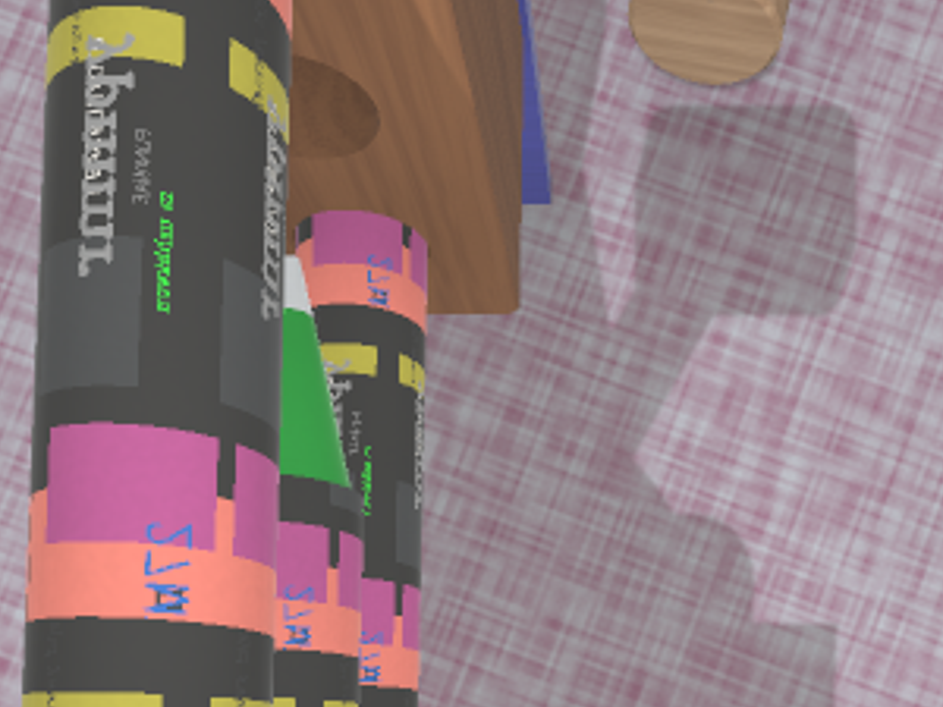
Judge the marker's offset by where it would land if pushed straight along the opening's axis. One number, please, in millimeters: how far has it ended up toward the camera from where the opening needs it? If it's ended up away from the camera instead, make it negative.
-9.2 mm
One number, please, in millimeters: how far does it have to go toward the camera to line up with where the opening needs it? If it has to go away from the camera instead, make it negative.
+9.2 mm
